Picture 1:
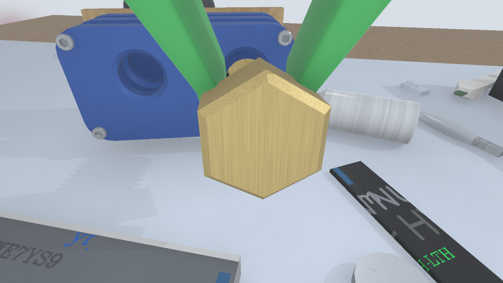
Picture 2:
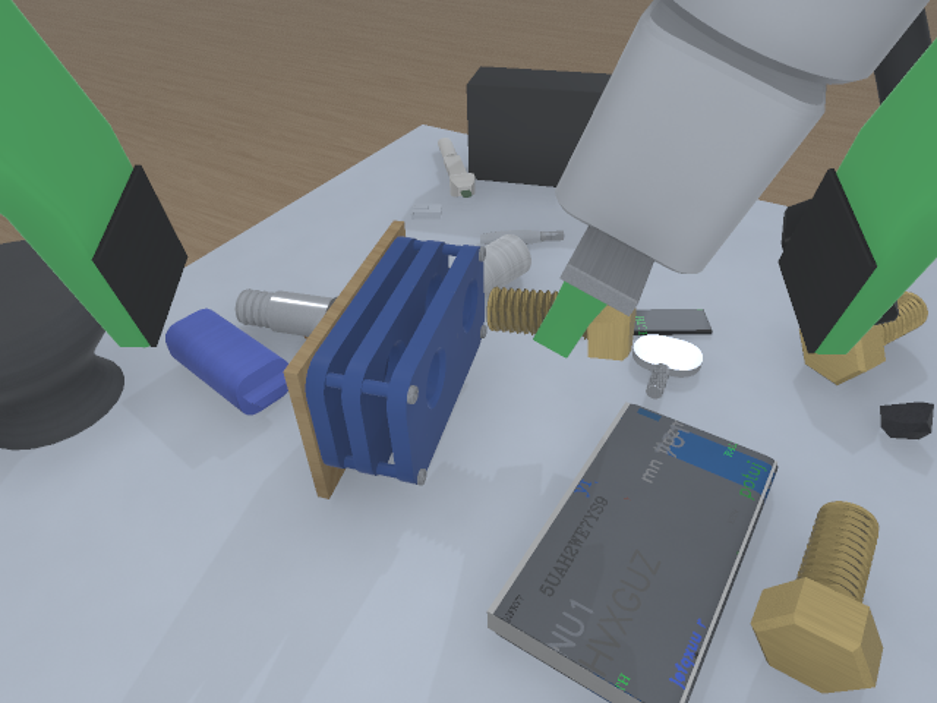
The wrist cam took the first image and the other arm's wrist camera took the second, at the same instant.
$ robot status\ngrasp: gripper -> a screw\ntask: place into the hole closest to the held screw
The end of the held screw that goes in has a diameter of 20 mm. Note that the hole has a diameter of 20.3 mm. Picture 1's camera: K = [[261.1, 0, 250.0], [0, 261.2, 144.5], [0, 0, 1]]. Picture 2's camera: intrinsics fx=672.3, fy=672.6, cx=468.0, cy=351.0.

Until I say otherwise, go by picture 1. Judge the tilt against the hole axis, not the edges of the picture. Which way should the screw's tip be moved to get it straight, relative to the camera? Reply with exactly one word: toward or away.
toward
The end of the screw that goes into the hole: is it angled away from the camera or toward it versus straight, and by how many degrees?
Away from the camera, 5°
